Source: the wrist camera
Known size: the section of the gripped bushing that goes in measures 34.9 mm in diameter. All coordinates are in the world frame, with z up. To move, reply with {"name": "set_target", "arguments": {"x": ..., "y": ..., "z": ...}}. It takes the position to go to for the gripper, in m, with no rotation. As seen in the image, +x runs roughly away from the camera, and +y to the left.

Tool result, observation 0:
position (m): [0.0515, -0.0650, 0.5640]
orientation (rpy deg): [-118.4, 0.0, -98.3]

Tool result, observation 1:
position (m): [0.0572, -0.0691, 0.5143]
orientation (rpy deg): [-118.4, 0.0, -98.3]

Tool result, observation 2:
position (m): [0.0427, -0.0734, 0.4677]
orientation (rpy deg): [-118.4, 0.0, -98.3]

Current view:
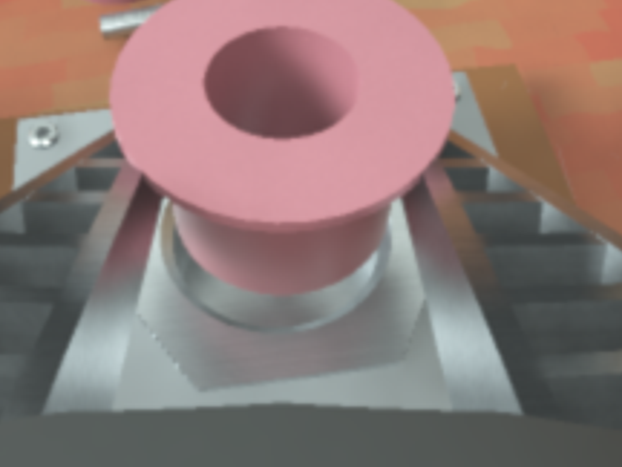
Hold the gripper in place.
{"name": "set_target", "arguments": {"x": 0.0427, "y": -0.0734, "z": 0.4677}}

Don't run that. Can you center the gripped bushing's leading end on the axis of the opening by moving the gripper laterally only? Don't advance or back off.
{"name": "set_target", "arguments": {"x": 0.0428, "y": -0.0723, "z": 0.4677}}
